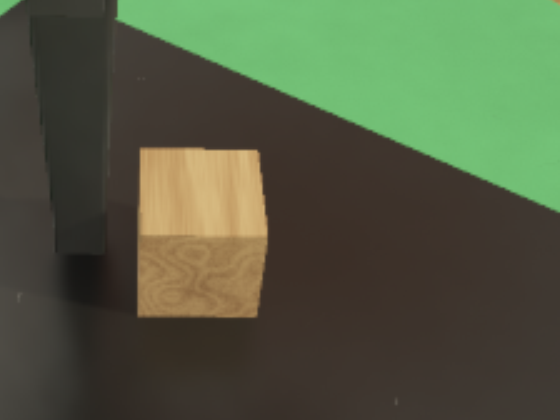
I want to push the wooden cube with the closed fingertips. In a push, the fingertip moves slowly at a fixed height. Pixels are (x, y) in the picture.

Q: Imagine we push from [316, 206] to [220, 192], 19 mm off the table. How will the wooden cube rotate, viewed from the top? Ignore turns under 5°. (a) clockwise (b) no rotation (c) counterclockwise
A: c
